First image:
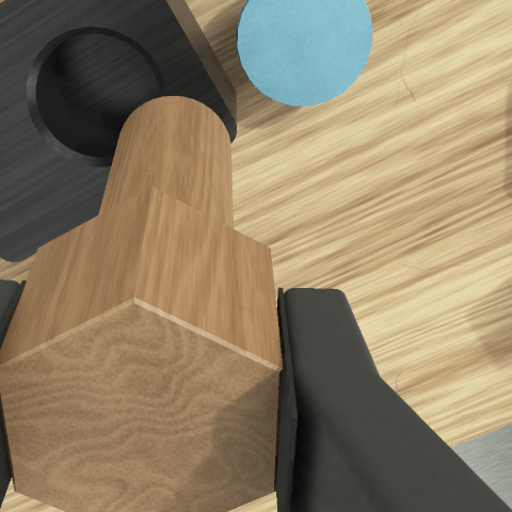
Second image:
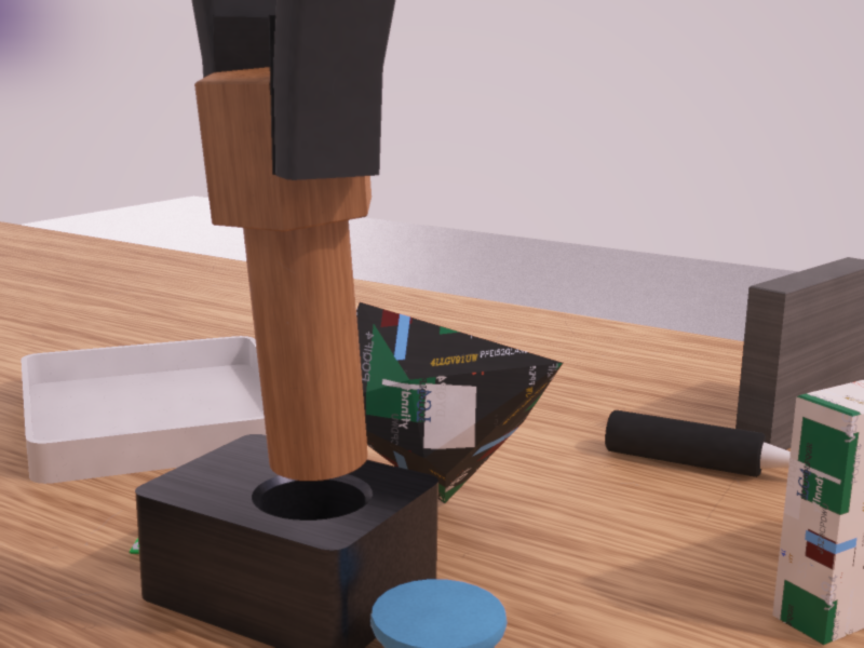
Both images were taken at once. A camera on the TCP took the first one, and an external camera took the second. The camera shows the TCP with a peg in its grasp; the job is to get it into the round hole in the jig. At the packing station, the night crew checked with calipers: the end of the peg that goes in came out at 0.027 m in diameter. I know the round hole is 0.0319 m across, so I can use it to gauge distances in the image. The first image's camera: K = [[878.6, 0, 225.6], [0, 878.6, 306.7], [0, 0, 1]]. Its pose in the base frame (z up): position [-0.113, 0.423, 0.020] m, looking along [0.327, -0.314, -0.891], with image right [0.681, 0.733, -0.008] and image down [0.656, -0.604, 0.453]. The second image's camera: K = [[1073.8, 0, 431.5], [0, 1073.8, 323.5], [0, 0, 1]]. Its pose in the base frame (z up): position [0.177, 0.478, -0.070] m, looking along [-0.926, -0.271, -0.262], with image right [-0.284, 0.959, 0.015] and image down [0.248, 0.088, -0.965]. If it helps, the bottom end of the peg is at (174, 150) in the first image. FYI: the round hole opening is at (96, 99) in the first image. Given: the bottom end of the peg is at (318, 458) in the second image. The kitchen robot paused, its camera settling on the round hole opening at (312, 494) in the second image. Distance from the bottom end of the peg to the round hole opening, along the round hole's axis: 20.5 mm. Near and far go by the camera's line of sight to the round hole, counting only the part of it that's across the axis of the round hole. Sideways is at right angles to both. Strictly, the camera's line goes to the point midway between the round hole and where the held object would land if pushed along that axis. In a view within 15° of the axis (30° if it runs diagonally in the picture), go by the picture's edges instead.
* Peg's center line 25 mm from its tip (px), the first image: (169, 195)
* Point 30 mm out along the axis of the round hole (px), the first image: (78, 131)
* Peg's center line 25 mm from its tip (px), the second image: (310, 373)
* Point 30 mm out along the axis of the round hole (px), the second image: (310, 399)
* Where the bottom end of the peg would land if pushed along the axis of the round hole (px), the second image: (319, 526)
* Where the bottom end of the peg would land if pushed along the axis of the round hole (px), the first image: (179, 127)
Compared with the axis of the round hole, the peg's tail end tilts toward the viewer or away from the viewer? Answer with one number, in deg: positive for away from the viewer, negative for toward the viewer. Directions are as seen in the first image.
4
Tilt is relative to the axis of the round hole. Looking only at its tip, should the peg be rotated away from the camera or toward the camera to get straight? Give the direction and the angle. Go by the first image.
Away from the camera, 4°
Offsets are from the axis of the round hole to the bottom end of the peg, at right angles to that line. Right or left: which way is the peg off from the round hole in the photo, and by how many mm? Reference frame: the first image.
Right, 22.2 mm
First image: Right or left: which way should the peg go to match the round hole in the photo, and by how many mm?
Left, 22.2 mm
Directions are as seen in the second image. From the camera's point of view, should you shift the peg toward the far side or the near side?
The far side
